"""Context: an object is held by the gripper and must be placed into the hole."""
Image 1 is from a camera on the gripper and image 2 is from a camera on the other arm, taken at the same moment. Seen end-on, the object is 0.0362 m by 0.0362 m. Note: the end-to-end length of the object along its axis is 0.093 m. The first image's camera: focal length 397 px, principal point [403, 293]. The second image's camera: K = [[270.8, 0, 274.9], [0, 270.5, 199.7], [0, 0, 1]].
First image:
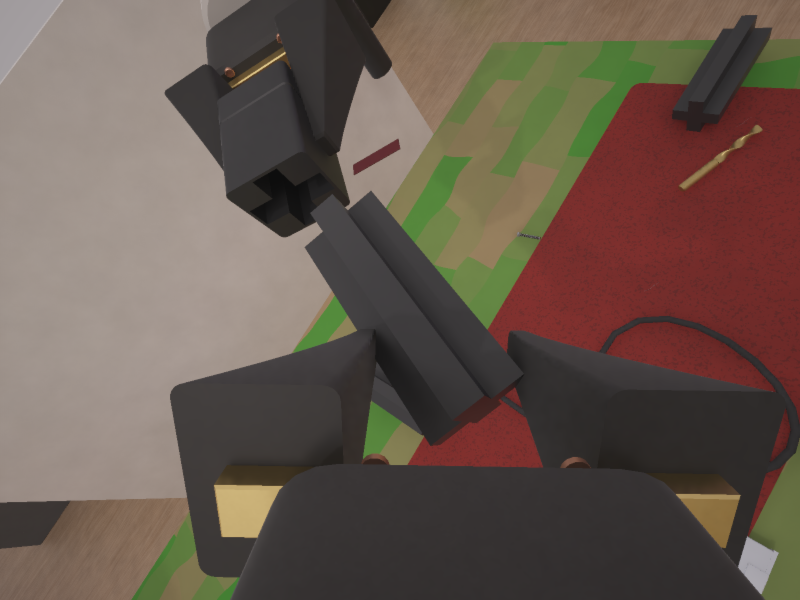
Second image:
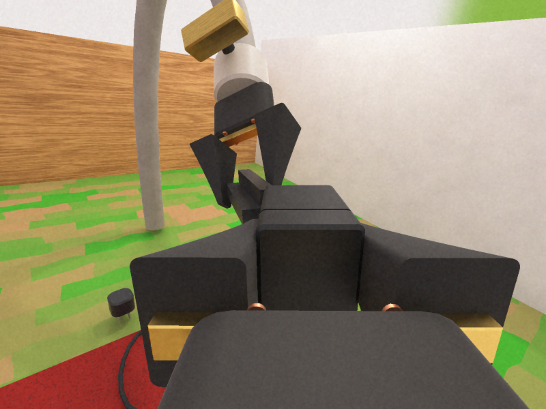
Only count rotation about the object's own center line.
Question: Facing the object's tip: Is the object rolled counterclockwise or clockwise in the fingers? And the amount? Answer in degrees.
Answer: clockwise, 23.6 deg
